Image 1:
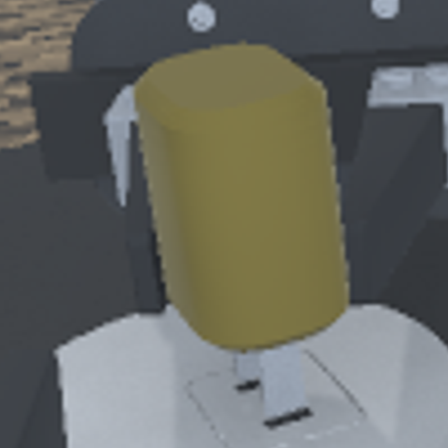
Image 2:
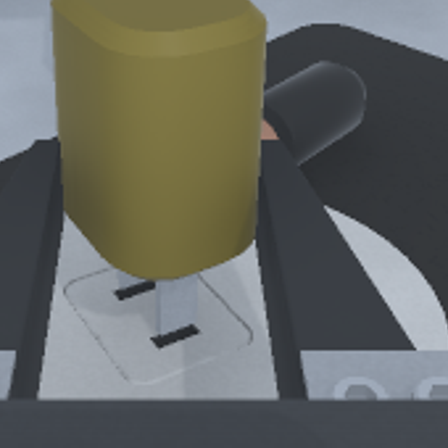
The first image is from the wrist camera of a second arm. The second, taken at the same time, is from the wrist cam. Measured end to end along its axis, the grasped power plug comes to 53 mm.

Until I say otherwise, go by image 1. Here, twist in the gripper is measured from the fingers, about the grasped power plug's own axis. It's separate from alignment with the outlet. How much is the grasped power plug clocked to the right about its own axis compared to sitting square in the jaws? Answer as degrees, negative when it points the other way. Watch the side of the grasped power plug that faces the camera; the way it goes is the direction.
29
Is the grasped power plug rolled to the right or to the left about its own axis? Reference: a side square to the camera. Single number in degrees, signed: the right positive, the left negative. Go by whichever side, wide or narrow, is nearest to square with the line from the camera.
17
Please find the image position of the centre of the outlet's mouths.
(273, 400)
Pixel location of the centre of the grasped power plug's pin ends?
(271, 393)
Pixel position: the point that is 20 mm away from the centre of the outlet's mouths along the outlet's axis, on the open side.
(257, 286)
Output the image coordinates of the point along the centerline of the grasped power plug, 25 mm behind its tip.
(250, 249)
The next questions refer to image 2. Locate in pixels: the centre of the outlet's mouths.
(155, 311)
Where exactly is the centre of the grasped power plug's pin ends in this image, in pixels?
(156, 304)
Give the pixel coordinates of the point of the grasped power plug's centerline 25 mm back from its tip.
(156, 168)
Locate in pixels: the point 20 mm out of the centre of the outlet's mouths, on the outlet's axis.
(155, 205)
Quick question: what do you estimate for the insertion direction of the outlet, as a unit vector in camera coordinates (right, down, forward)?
[0.00, 0.89, 0.45]
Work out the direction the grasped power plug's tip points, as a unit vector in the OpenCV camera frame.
[0.00, 0.90, 0.44]
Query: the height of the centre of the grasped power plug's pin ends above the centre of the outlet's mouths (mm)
1
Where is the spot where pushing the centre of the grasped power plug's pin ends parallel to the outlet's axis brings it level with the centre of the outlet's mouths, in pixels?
(156, 311)
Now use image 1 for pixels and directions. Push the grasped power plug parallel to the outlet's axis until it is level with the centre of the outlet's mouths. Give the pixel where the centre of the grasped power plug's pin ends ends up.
(272, 400)
